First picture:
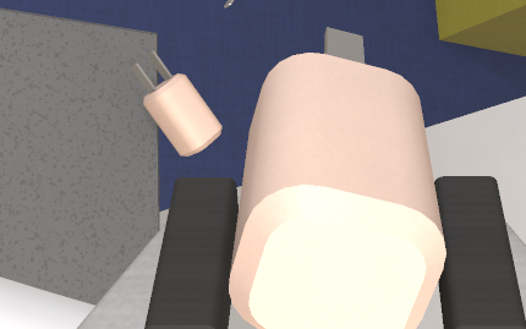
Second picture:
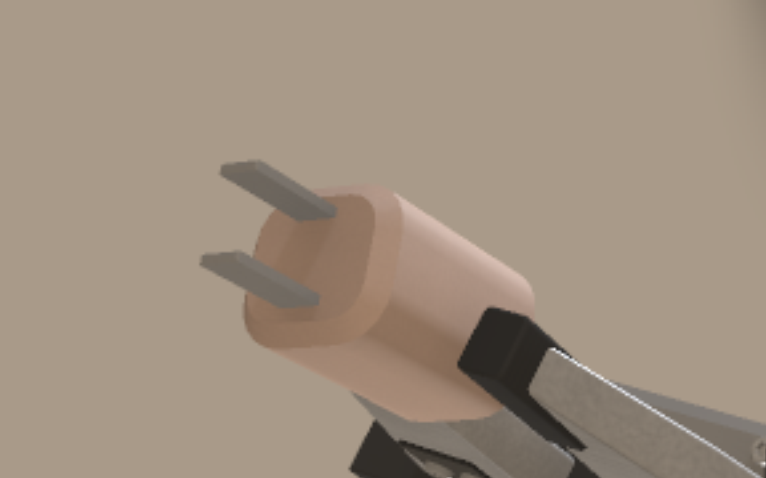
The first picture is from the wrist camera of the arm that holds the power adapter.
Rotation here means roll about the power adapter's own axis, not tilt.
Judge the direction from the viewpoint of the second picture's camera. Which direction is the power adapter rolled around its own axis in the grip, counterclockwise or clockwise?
counterclockwise
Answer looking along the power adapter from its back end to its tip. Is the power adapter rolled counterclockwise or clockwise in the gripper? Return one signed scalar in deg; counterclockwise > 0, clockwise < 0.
-17
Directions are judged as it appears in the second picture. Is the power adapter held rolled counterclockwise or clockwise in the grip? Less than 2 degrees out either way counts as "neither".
counterclockwise
